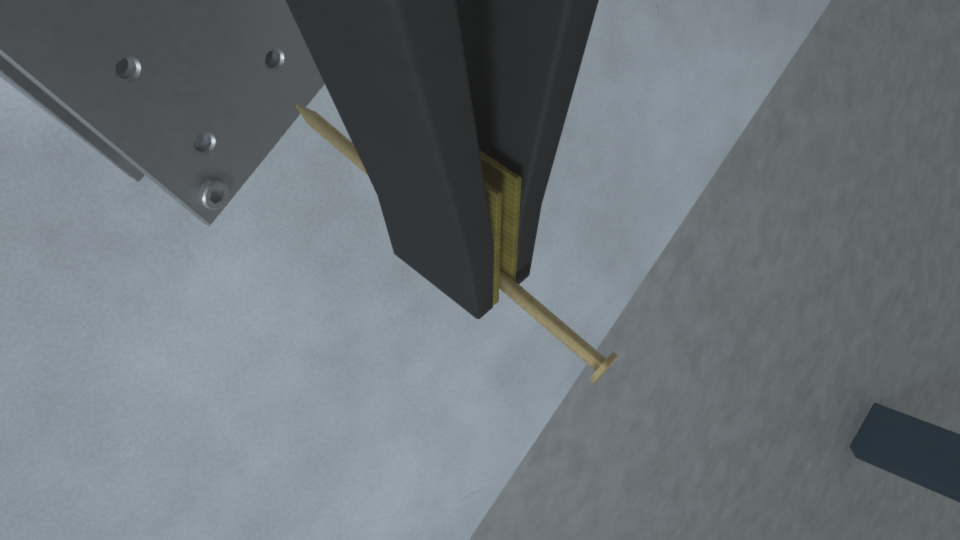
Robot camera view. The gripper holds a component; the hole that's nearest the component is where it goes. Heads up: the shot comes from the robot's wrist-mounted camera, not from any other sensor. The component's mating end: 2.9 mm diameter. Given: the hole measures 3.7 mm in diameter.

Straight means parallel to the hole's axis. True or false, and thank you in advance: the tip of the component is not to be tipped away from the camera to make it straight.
False
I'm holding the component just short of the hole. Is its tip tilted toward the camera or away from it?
Toward the camera.
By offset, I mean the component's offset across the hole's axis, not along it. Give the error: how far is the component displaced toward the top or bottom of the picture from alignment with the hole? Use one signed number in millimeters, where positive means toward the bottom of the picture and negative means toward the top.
+6.4 mm
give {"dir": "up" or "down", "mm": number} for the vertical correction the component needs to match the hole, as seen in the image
{"dir": "up", "mm": 6.4}
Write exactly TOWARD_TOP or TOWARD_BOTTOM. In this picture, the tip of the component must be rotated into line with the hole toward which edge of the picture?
TOWARD_BOTTOM
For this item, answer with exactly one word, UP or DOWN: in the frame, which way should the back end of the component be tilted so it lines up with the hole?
UP
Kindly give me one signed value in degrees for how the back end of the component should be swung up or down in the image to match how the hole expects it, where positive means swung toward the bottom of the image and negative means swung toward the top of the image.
-14.4°
